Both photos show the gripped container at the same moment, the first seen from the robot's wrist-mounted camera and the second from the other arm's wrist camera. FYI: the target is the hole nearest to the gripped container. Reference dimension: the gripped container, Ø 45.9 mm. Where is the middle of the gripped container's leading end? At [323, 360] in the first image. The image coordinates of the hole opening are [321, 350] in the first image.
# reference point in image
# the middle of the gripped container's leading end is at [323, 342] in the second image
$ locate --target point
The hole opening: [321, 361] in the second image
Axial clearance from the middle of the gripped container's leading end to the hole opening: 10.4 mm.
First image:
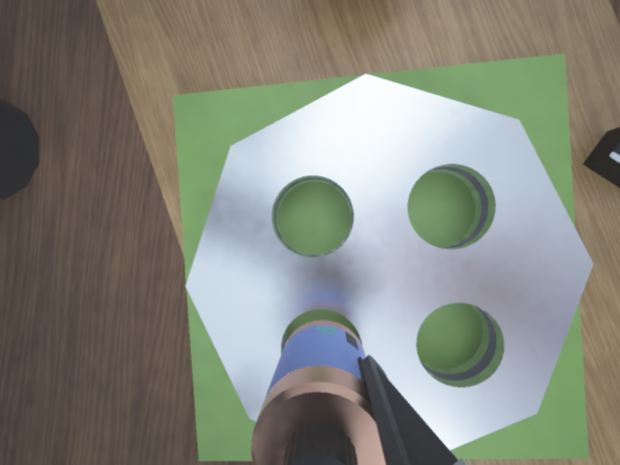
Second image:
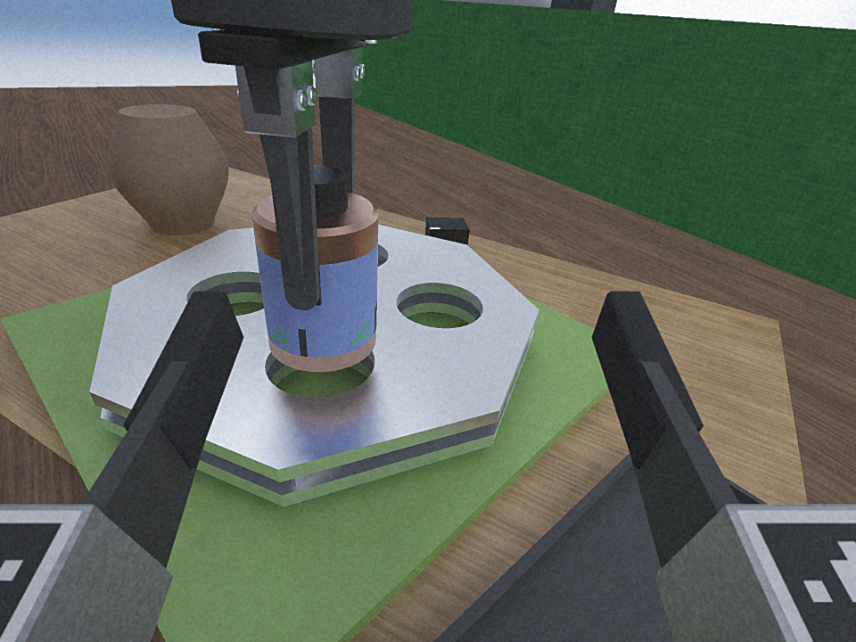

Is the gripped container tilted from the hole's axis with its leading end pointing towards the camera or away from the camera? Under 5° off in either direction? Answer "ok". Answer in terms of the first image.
ok
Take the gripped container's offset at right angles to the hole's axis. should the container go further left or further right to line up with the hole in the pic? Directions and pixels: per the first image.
further left
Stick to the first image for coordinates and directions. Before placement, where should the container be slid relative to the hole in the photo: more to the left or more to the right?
It should be slid more to the left.
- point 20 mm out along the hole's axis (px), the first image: [320, 367]
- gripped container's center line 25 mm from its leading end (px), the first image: [322, 387]
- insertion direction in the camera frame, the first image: [0.07, -0.01, 1.00]
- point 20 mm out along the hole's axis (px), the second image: [318, 324]
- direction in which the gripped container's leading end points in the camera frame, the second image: [-0.07, 0.83, 0.55]
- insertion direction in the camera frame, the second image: [-0.07, 0.83, 0.55]
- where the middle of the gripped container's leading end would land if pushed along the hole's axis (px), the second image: [324, 360]
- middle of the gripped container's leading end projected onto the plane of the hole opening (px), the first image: [323, 351]
